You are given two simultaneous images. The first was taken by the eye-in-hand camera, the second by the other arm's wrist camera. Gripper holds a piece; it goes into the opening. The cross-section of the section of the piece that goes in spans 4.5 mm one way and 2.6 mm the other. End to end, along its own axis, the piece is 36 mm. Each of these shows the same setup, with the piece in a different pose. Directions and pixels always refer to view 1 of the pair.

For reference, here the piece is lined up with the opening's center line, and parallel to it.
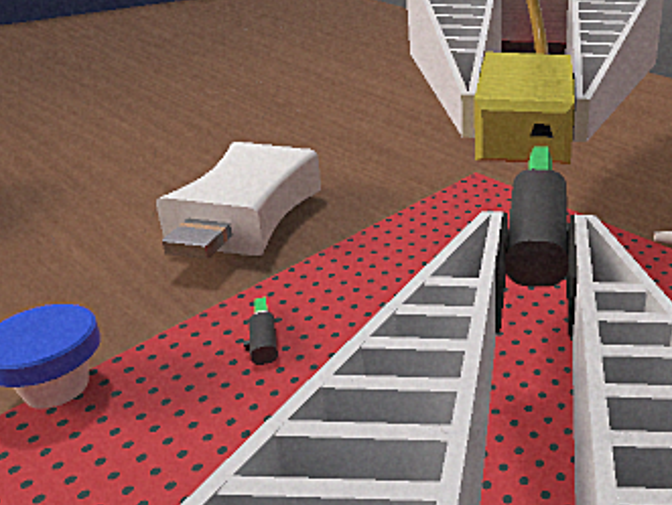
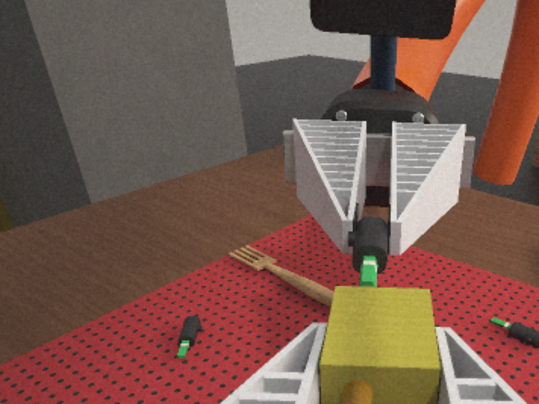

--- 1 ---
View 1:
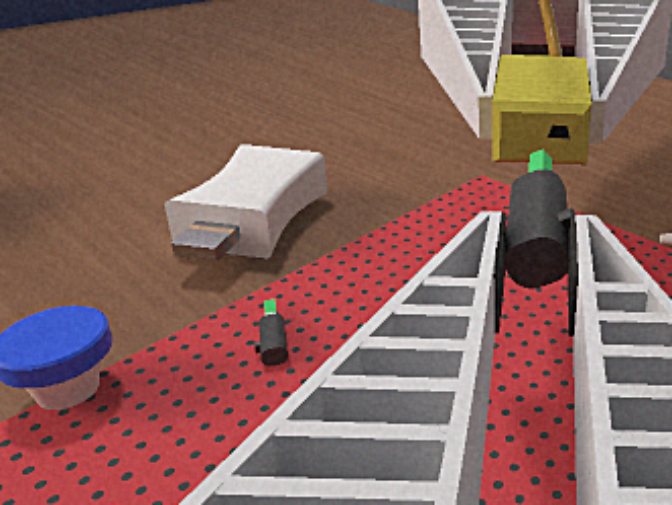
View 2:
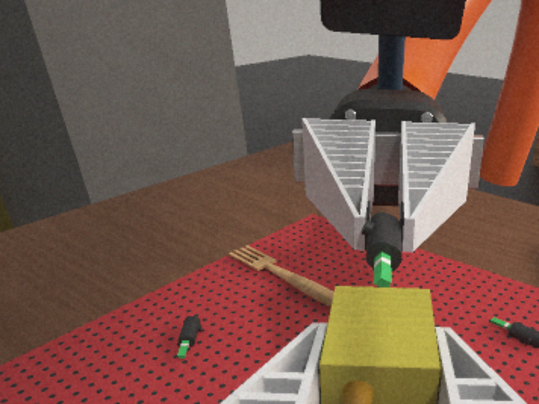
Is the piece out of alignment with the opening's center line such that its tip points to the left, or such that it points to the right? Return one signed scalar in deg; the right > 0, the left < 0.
-1

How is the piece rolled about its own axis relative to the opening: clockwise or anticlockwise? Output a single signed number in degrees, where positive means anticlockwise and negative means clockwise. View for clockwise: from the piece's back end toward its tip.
26

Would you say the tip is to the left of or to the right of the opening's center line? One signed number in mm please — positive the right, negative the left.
-4.1

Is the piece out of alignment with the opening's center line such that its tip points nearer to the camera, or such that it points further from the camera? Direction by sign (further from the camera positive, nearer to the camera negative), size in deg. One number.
1
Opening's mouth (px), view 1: x=559, y=131
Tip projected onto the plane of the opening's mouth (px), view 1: x=539, y=131

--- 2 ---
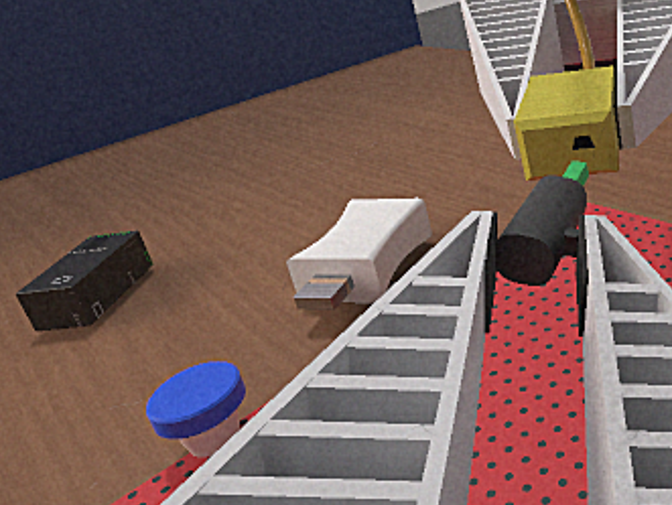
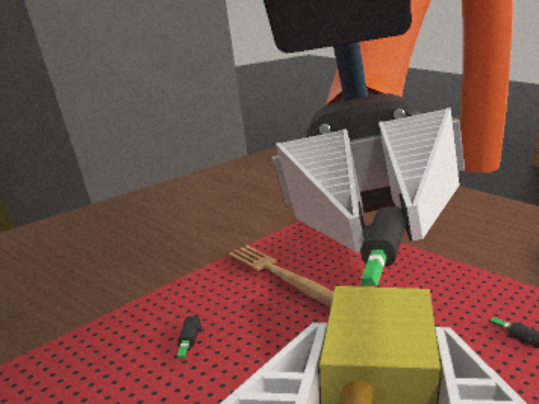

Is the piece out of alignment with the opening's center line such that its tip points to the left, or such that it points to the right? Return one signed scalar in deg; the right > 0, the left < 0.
10

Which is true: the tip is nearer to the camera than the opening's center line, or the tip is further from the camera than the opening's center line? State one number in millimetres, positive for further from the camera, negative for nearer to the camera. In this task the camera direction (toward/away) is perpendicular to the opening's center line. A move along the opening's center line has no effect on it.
0.0

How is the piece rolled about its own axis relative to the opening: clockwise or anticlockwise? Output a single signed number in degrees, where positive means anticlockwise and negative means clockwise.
-12

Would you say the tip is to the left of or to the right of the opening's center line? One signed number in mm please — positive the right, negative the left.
0.0

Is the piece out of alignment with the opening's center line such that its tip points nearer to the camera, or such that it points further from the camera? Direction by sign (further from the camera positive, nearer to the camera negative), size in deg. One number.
2
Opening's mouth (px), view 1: x=582, y=142
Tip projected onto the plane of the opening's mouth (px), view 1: x=582, y=142

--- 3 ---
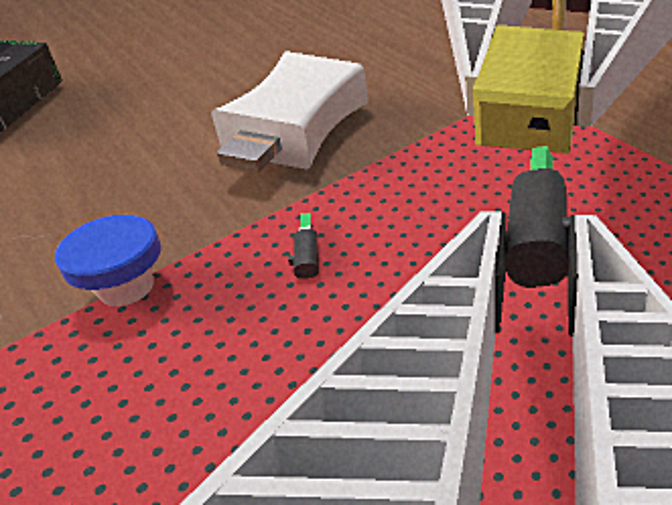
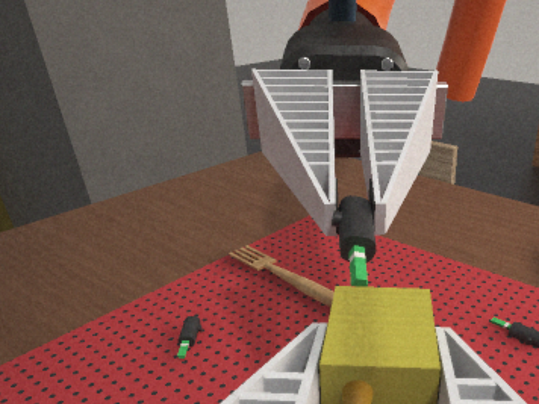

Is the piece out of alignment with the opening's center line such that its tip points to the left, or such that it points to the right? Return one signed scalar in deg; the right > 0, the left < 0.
-4

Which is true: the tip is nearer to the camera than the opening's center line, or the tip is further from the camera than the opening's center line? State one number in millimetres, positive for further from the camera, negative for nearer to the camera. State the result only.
-0.7

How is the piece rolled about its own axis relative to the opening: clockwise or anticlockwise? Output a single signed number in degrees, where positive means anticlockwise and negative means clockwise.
13

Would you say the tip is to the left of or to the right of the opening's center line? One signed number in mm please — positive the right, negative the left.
1.6

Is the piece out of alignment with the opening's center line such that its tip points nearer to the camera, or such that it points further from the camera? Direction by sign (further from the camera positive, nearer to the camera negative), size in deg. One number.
11
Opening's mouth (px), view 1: x=539, y=123
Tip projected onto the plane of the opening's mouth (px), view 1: x=547, y=122

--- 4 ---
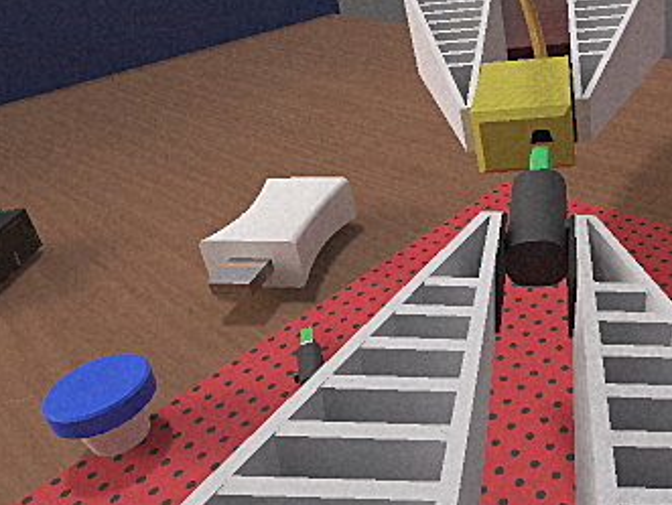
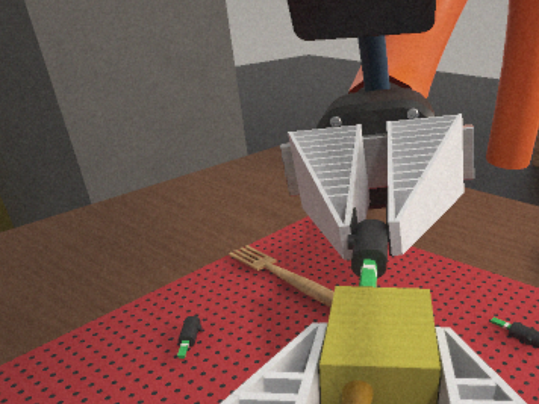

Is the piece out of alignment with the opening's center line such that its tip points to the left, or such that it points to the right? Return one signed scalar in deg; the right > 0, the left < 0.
0

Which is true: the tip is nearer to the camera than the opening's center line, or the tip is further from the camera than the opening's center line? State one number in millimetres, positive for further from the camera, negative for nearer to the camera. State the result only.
-0.1

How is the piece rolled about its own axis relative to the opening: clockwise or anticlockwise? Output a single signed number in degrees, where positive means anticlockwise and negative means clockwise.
0

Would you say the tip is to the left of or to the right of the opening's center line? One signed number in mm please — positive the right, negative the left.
0.0

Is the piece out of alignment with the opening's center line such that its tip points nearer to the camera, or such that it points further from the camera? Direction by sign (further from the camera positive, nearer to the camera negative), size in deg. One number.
0
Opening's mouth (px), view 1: x=541, y=136
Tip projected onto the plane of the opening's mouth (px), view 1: x=541, y=135

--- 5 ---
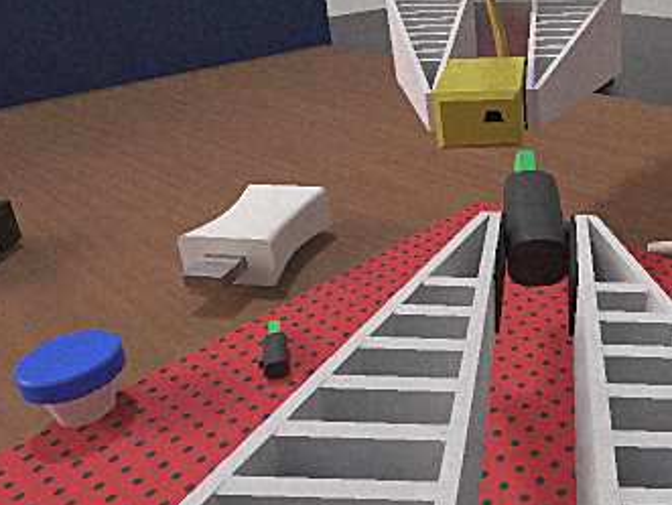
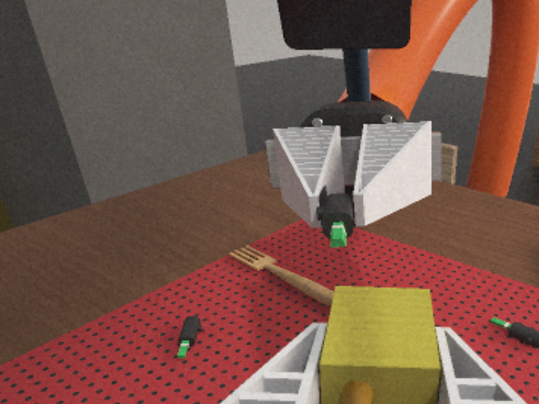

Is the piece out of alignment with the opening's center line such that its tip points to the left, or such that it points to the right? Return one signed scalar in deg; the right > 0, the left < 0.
-6

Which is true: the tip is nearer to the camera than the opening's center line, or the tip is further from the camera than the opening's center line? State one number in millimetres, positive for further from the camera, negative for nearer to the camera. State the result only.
-4.5

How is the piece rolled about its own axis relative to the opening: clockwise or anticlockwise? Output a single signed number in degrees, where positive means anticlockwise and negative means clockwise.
-4

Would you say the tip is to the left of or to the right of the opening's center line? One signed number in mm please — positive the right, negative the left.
8.4

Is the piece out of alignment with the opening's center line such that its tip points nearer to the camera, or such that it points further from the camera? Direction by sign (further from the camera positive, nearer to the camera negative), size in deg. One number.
-2
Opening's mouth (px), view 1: x=493, y=116
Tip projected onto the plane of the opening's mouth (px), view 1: x=530, y=105
